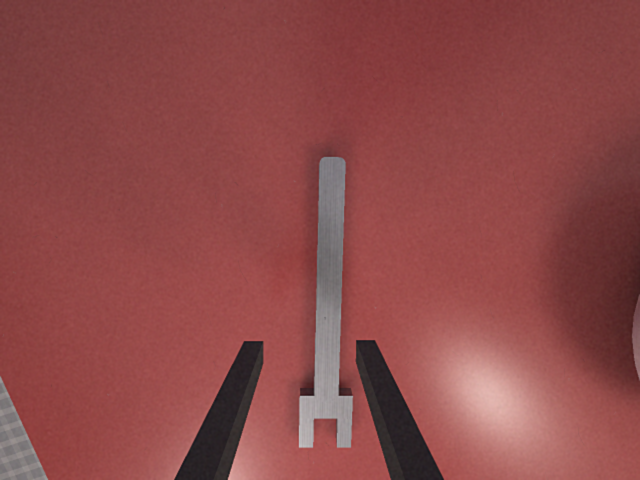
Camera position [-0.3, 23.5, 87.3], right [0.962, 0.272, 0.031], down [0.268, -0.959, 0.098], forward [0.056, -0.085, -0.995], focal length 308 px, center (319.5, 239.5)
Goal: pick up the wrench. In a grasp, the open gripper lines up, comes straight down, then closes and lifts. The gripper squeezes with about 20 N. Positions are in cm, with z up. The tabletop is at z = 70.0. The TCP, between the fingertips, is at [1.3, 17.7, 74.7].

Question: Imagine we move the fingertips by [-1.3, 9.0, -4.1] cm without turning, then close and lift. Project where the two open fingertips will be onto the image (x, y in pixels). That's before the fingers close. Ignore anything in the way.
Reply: [296, 151] and [369, 152]

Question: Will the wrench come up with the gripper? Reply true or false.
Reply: false
